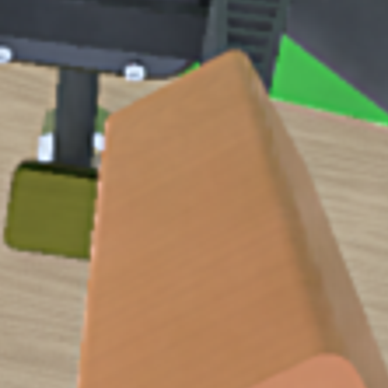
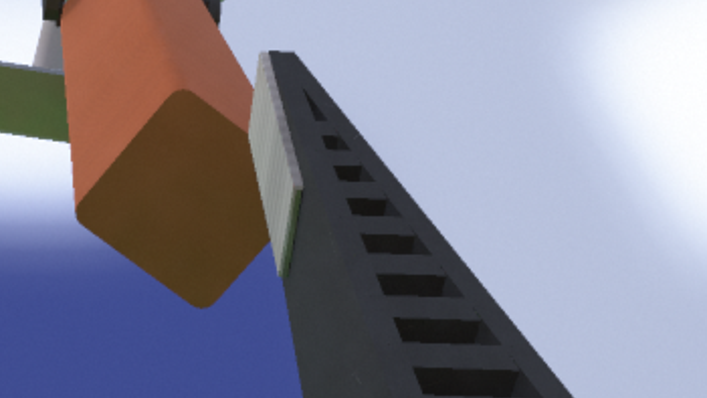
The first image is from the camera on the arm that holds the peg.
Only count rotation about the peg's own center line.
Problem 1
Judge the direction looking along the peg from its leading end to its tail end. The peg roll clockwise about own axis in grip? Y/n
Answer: yes
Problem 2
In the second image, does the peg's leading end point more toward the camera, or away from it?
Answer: toward
